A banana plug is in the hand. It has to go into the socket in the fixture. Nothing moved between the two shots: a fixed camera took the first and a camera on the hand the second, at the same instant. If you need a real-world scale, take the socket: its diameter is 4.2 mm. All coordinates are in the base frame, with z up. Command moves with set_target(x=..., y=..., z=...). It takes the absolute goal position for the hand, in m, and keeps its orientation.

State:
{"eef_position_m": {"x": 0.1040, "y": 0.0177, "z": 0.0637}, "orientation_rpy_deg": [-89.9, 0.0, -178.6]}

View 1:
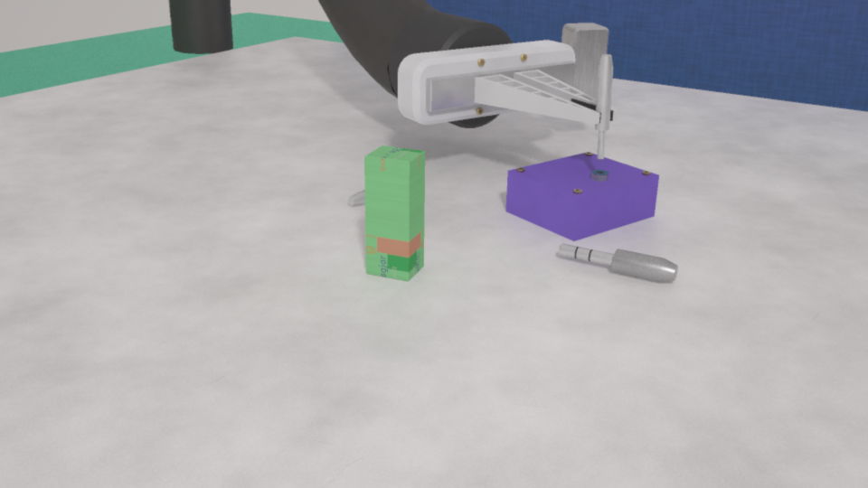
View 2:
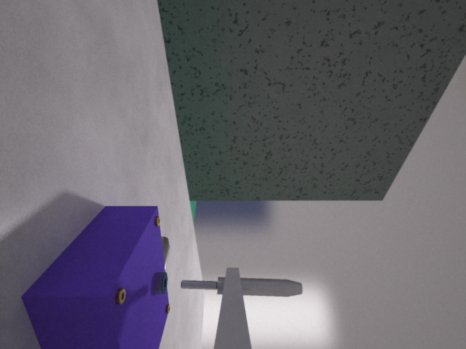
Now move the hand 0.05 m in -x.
set_target(x=0.0540, y=0.0177, z=0.0637)

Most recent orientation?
[-89.9, 0.0, -178.6]
